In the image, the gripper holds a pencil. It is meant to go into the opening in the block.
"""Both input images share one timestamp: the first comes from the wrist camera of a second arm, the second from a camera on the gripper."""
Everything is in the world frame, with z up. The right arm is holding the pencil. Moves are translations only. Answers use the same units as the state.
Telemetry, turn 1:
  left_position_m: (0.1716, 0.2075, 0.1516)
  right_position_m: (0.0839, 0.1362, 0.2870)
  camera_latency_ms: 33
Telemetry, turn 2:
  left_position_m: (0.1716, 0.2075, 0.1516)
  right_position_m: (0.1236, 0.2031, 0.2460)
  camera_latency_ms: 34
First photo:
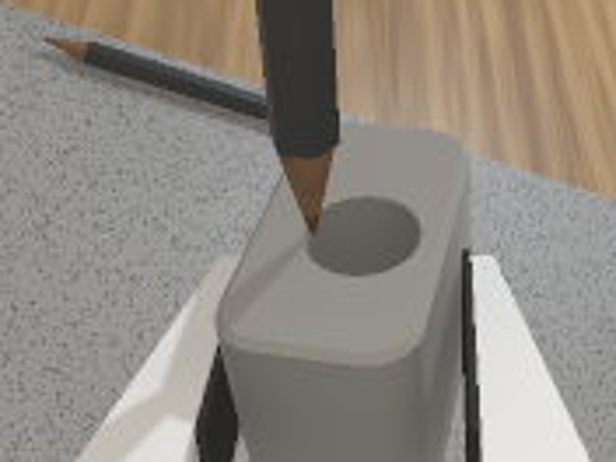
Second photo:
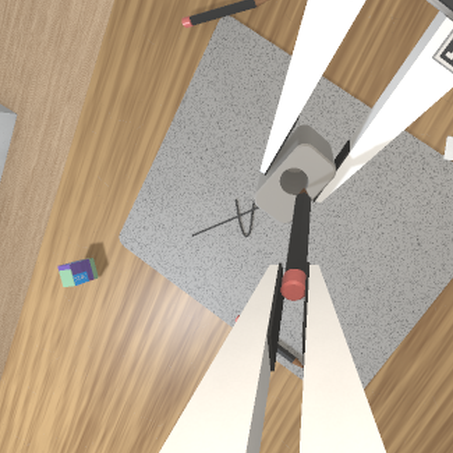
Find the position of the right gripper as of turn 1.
(0.0839, 0.1362, 0.2870)

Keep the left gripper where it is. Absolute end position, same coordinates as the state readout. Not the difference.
(0.1716, 0.2075, 0.1516)
